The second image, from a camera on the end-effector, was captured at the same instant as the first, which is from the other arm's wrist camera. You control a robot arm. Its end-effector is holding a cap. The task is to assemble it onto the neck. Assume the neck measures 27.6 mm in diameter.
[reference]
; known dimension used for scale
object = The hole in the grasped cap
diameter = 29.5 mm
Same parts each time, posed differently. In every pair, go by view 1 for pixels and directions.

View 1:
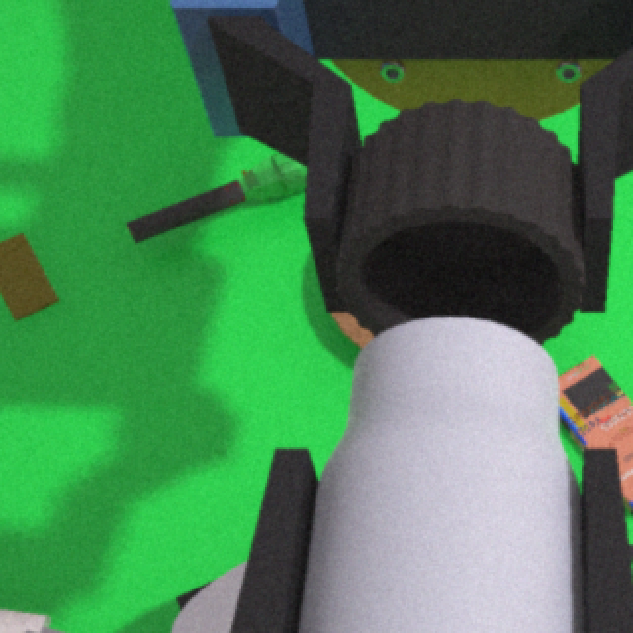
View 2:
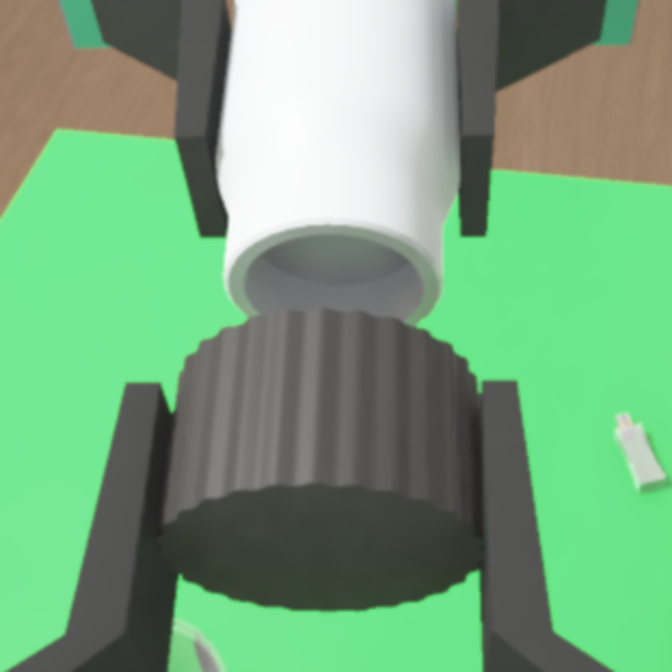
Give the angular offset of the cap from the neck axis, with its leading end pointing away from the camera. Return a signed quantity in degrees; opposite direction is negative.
0

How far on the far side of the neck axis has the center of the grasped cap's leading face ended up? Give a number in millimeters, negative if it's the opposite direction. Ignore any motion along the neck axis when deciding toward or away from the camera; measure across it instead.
0

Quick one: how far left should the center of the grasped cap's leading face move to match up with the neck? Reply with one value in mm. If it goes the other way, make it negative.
0

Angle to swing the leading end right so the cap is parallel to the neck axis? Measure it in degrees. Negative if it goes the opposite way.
0
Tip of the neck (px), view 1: (456,376)
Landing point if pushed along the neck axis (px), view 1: (456,376)
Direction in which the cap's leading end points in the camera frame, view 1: [0.00, 0.82, -0.57]

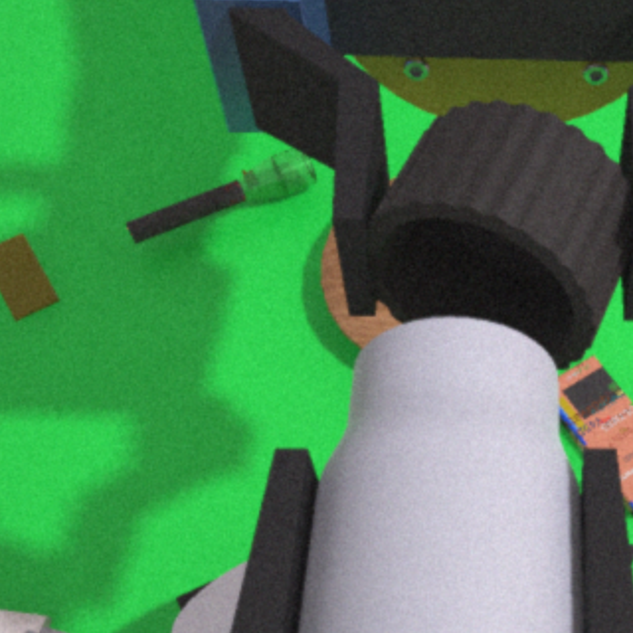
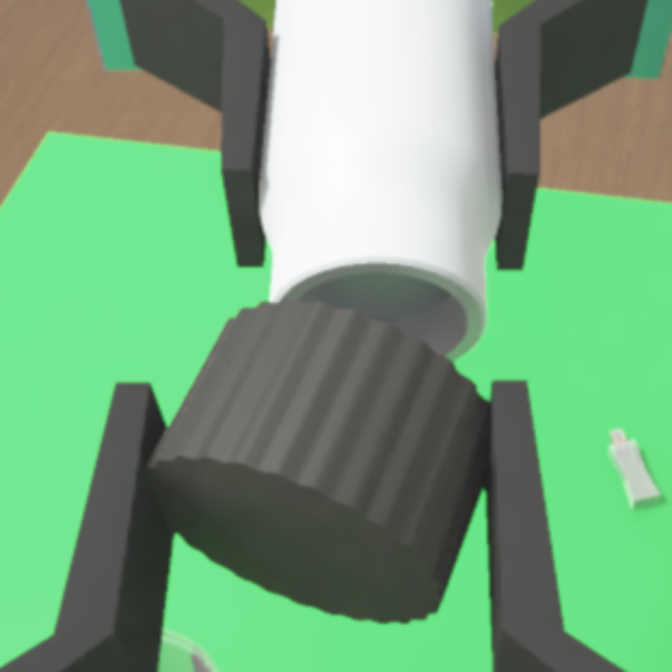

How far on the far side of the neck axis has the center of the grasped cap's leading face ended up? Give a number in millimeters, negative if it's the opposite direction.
-3

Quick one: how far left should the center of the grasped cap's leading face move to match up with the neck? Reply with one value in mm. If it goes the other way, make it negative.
2

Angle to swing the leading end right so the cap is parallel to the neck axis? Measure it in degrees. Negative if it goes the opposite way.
20
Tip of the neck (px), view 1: (456,376)
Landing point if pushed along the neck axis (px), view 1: (472,364)
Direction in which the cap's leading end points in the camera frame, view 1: [-0.34, 0.77, -0.54]

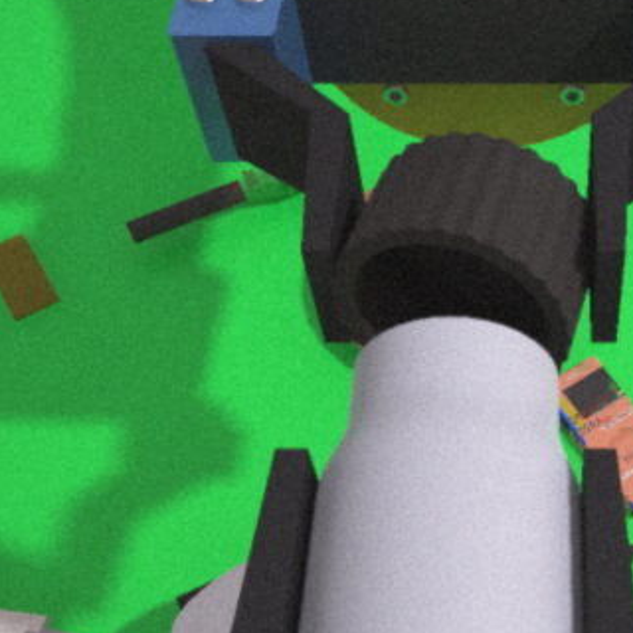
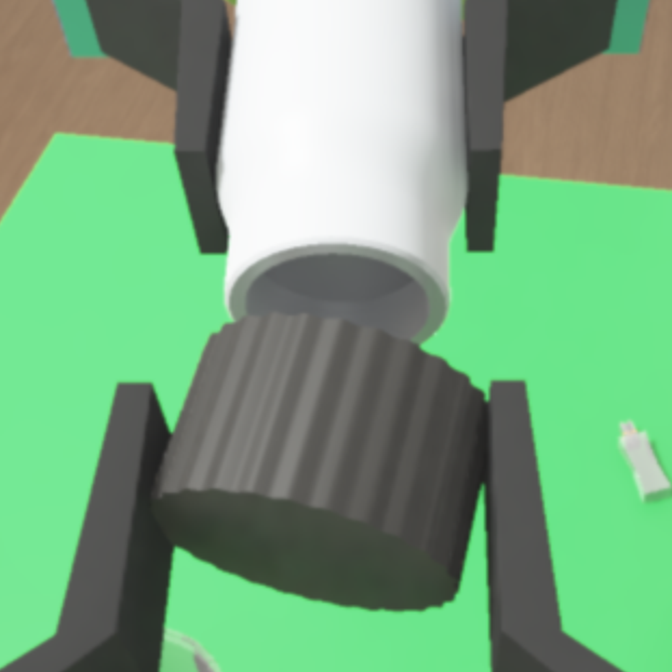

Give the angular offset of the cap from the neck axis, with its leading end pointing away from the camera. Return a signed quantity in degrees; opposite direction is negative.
-3

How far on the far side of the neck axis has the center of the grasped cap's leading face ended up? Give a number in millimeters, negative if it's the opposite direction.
2

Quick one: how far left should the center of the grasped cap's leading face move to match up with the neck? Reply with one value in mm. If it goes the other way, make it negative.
-1

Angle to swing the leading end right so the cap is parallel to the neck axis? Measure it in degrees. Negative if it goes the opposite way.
14
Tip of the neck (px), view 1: (456,376)
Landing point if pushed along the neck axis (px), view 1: (446,383)
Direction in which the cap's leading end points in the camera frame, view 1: [-0.23, 0.75, -0.62]

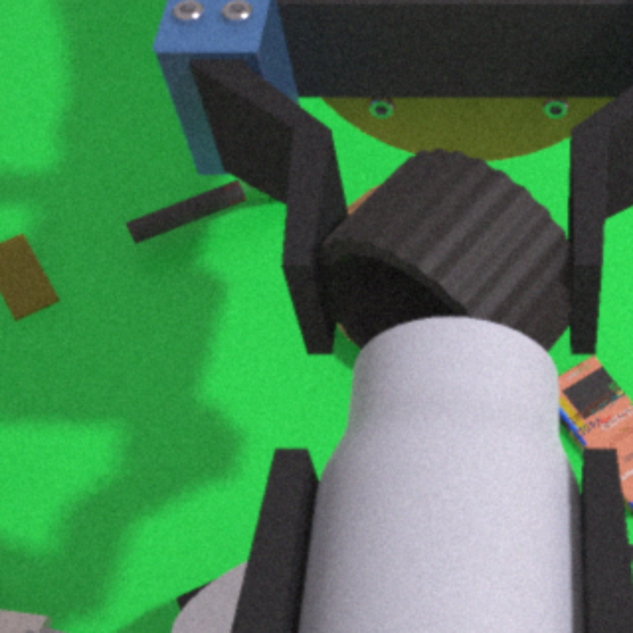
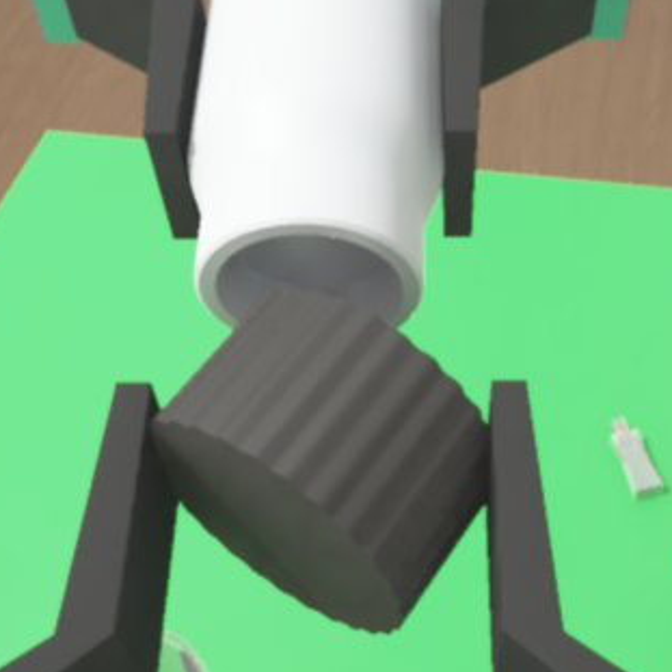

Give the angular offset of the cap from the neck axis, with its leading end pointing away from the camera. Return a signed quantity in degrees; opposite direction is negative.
5

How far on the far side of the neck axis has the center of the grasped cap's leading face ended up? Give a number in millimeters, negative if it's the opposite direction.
6

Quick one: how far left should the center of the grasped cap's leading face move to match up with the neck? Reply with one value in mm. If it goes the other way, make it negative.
-7

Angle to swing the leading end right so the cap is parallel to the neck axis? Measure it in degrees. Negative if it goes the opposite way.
33
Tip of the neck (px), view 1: (456,376)
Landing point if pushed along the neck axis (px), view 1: (403,398)
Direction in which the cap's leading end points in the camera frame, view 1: [-0.55, 0.69, -0.46]
